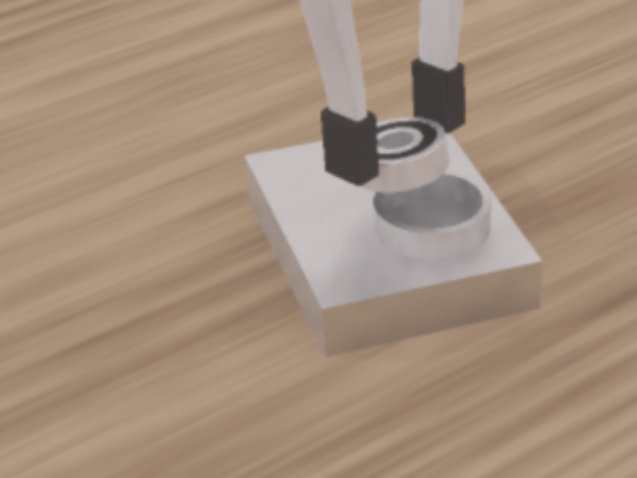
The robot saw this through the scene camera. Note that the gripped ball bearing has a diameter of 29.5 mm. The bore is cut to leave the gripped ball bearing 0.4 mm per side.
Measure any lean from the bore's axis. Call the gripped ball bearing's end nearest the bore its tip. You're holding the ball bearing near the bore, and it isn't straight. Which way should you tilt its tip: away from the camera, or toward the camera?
away
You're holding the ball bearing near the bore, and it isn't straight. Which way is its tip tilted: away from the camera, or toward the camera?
toward
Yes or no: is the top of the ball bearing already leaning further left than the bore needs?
yes
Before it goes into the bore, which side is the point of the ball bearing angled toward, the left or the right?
It's angled toward the right.
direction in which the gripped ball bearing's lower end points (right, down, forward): [0.14, 0.83, 0.54]
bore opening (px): (432, 200)
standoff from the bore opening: 0.0068 m
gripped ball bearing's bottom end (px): (401, 167)
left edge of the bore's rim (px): (381, 200)
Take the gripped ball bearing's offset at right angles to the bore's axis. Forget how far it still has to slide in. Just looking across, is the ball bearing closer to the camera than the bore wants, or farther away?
farther away
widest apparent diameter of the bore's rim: 101 px
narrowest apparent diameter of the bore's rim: 55 px
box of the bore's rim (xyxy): [381, 173, 483, 228]
